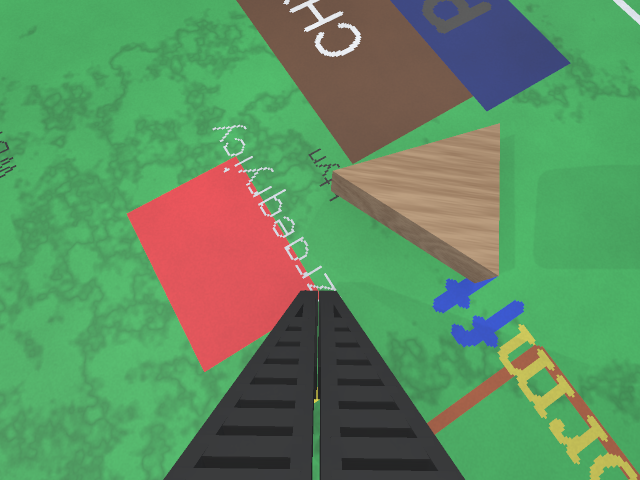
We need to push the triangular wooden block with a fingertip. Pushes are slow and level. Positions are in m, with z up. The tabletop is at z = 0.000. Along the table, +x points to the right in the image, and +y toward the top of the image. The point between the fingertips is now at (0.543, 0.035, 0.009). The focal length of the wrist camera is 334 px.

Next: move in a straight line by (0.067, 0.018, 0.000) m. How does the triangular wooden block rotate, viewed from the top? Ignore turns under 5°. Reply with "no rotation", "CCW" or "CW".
CCW
